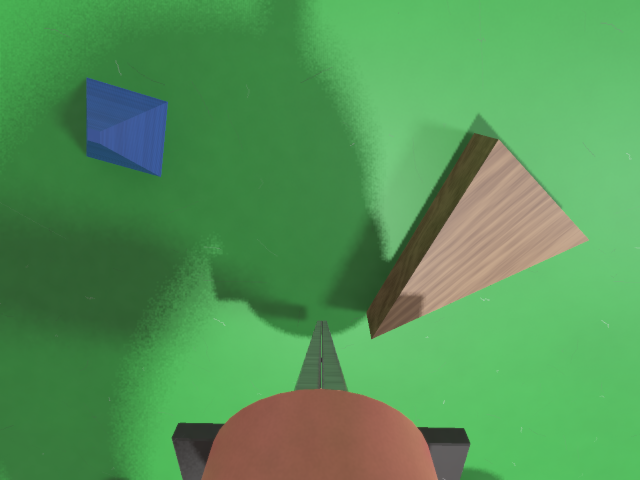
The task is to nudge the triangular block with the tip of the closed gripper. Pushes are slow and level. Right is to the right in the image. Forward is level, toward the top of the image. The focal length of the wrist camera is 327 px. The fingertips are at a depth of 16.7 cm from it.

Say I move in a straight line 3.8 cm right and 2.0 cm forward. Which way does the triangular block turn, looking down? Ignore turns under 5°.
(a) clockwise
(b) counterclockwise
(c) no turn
b
